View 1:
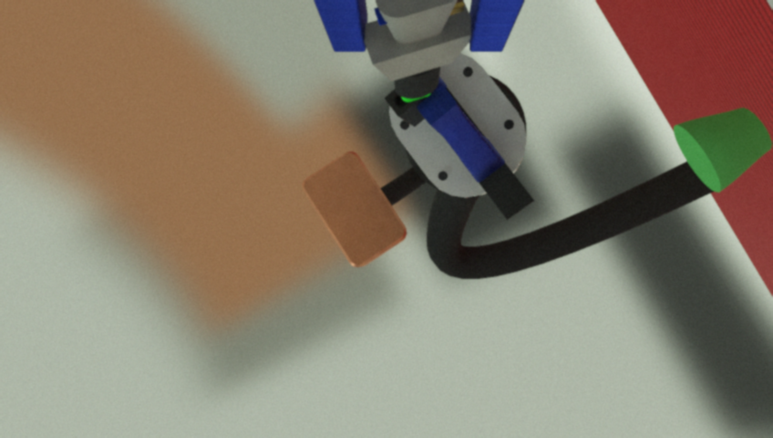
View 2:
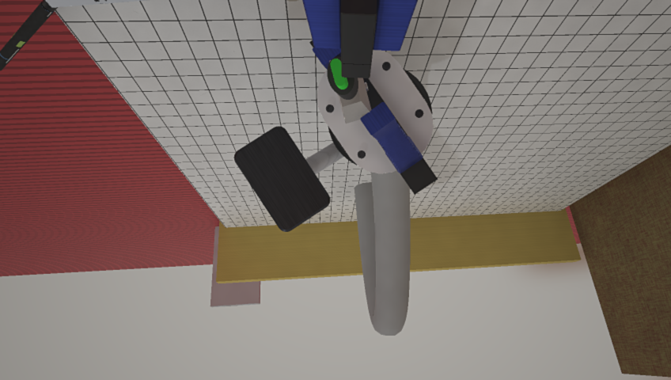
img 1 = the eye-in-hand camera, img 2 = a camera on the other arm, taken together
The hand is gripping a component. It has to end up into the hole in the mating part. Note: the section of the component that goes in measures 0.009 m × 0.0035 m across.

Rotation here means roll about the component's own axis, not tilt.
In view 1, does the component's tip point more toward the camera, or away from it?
Away
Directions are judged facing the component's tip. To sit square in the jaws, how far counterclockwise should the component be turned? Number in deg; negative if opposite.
20
